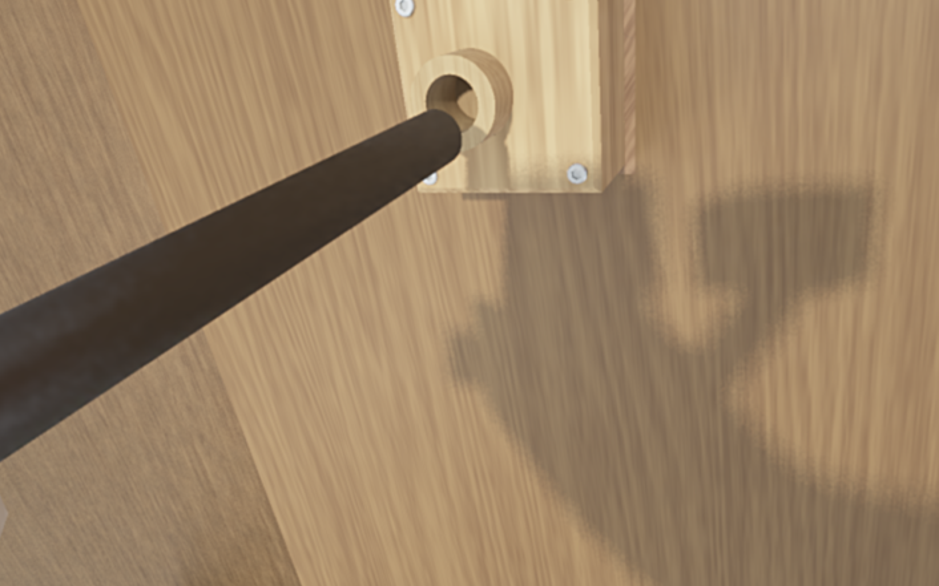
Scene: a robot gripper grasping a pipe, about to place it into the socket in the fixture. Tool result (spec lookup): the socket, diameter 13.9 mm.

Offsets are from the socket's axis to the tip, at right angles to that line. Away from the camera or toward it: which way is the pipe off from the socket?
toward
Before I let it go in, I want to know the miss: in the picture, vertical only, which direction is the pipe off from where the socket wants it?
Down
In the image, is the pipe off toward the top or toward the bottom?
Bottom
